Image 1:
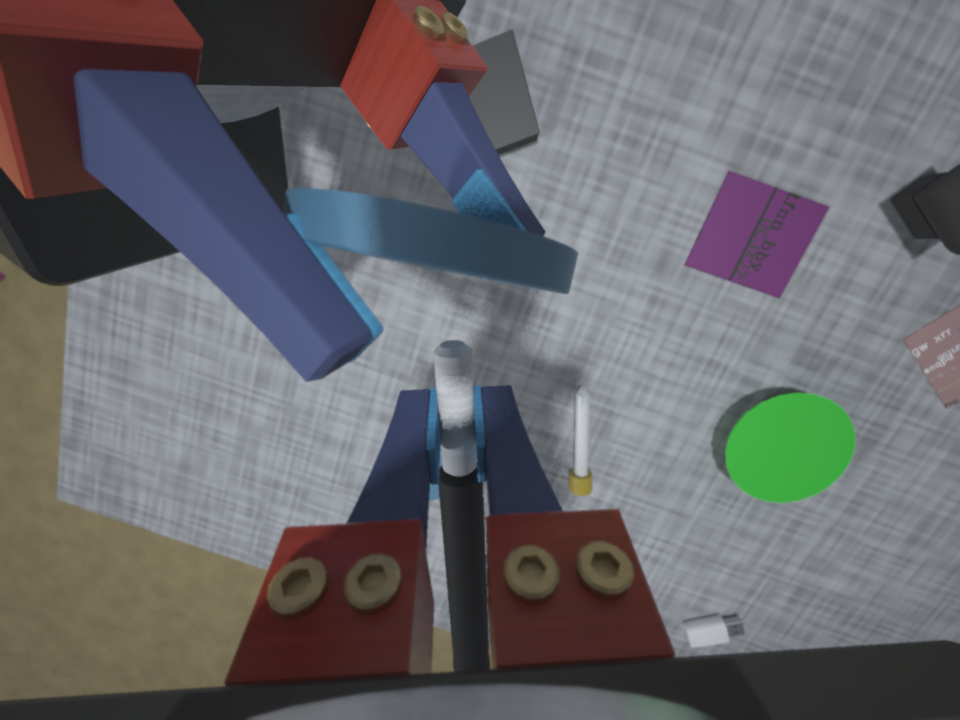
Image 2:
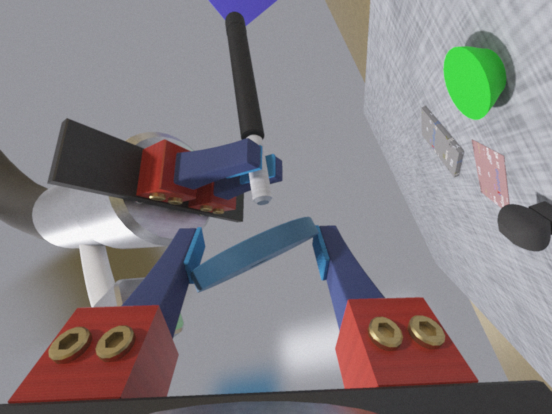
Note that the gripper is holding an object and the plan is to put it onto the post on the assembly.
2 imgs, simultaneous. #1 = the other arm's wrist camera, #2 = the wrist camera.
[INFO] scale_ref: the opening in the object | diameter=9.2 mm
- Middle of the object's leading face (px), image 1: (432, 268)
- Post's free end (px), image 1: (452, 344)
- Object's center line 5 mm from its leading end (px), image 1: (437, 236)
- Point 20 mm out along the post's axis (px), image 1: (445, 232)
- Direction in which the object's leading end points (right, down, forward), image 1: [-0.19, 0.97, 0.18]
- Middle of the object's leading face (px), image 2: (253, 245)
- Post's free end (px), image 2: (263, 202)
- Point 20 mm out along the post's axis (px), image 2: (271, 257)
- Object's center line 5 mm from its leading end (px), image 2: (259, 259)
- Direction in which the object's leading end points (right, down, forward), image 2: [-0.43, -0.87, 0.22]
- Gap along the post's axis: 15.0 mm
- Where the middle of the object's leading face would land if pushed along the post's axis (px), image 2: (248, 205)
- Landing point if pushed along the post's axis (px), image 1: (438, 354)
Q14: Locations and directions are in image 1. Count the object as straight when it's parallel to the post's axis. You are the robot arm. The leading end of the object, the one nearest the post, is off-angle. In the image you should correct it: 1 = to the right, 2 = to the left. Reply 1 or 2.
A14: 1
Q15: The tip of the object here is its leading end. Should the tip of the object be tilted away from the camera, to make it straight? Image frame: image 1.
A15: Yes
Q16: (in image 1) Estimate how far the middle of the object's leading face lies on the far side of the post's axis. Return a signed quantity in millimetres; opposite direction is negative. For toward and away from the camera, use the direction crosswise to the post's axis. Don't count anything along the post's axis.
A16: -4.9
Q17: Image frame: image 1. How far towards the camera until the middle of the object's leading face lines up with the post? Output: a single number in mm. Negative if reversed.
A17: -4.9
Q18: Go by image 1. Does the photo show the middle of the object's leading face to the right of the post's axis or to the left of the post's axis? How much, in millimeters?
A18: Left, 2.6 mm
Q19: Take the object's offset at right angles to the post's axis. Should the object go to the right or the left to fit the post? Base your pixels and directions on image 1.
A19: It should go to the right.
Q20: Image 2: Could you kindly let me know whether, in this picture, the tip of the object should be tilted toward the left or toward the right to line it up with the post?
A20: The tip should be tilted toward the right.
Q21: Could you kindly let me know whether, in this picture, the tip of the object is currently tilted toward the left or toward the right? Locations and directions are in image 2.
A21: The tip is tilted toward the left.
